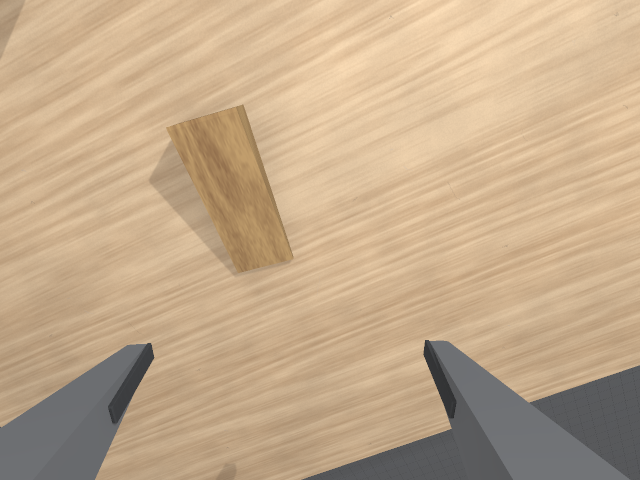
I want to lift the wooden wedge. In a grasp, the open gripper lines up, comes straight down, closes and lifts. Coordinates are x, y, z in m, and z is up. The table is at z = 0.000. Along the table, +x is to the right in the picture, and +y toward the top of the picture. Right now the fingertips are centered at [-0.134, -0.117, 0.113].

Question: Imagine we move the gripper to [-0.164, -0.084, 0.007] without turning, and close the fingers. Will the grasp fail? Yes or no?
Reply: No

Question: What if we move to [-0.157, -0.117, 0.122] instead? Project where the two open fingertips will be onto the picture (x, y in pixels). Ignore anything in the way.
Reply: [70, 369] and [360, 365]

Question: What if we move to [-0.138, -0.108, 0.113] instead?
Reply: [136, 327] and [414, 323]

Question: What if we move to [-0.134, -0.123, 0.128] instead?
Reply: [138, 396] and [434, 392]

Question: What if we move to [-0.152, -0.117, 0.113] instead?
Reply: [99, 350] and [371, 347]

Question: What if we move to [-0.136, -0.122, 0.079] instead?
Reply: [181, 307] and [396, 305]

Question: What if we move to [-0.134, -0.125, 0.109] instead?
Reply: [161, 362] and [418, 358]

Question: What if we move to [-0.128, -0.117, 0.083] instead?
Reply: [195, 302] and [418, 300]

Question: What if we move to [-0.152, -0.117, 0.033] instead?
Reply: [177, 252] and [350, 251]
